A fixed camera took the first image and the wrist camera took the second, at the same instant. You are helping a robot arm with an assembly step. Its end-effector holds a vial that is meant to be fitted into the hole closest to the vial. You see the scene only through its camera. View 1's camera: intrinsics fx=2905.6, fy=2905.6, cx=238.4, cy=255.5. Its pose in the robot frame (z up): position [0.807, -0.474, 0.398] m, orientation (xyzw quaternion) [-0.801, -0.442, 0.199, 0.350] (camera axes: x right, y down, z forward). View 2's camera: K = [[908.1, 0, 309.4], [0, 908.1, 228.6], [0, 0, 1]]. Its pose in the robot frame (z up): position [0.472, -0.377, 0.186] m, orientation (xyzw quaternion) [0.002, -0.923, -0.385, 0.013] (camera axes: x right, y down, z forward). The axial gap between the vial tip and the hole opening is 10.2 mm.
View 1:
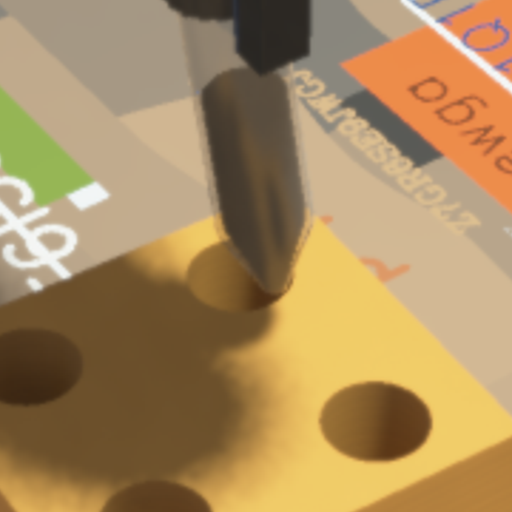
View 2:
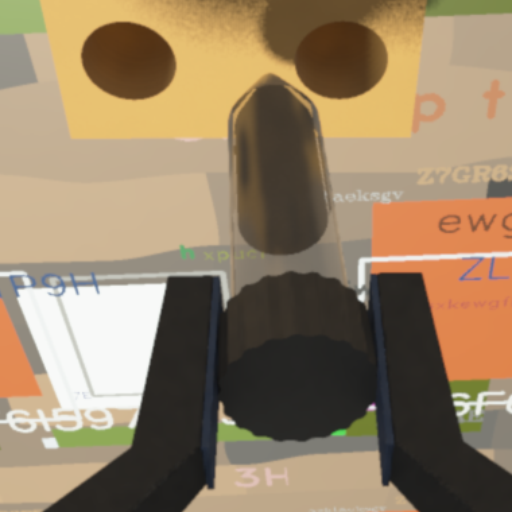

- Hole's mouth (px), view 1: (240, 274)
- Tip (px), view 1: (275, 286)
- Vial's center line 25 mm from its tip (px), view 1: (258, 185)
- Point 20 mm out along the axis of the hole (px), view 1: (239, 196)
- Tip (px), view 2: (269, 82)
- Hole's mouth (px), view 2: (341, 61)
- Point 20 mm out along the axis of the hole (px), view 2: (345, 118)
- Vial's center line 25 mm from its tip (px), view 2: (276, 150)
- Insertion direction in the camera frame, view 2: [-0.02, -0.71, 0.70]
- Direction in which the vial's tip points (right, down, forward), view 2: [-0.08, -0.63, 0.77]
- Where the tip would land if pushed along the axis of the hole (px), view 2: (270, 54)
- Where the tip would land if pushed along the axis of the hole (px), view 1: (275, 325)
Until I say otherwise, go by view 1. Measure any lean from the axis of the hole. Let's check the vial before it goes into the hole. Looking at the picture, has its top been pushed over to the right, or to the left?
Left
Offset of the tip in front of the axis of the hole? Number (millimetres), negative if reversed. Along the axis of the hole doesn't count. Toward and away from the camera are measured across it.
14.2
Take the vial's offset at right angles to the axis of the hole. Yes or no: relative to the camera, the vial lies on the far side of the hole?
No
